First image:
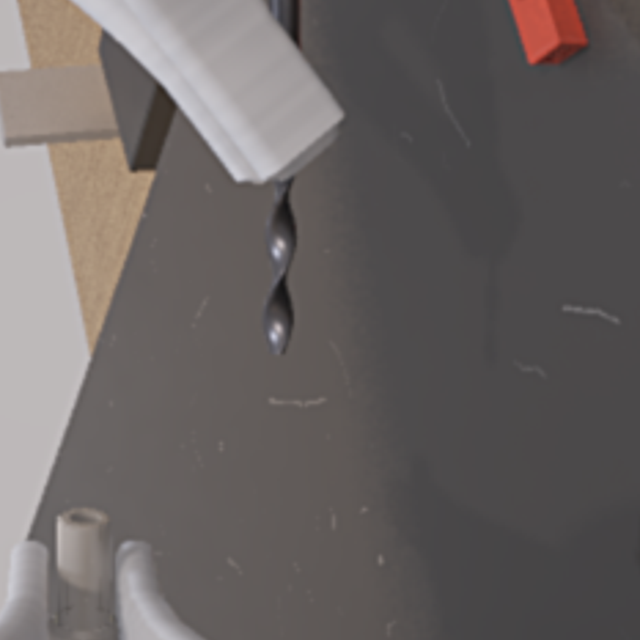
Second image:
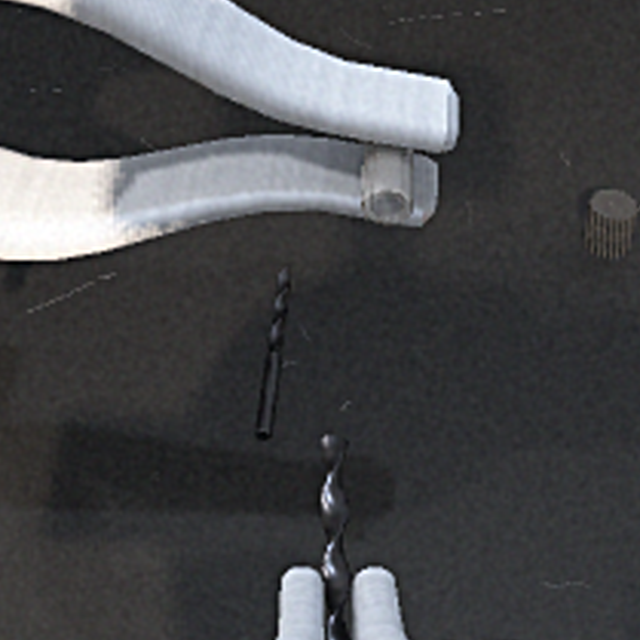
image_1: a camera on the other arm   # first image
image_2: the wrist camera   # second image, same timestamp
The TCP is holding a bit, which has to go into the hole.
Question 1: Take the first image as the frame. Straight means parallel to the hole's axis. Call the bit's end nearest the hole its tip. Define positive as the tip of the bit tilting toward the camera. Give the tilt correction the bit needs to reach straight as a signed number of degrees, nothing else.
-5

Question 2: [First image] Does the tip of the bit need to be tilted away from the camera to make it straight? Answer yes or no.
yes

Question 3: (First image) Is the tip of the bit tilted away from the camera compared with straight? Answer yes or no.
no

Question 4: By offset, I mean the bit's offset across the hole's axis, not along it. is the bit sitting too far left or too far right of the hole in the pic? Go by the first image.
too far right

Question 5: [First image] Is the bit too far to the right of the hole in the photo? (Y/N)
Y
